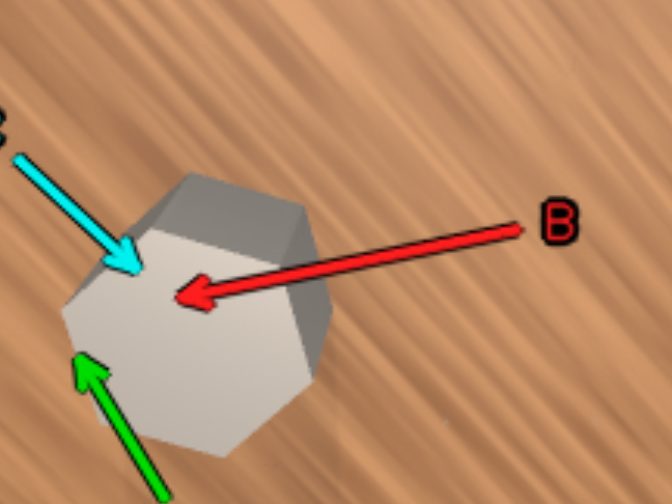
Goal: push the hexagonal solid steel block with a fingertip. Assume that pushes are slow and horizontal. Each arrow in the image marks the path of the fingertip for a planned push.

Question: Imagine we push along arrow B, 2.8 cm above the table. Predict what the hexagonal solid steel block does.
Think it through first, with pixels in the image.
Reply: The push goes from [516, 229] to [182, 297].
In the image, it goes mostly left.
The center of mass is at [206, 310]. Projected to the push's height, it's at [194, 334].
The push's line passes above the center of mass.
Pushing left, above the center of mass, turns it counterclockwise.
Answer: It slides, and turns counterclockwise by about 30° (seen from above).
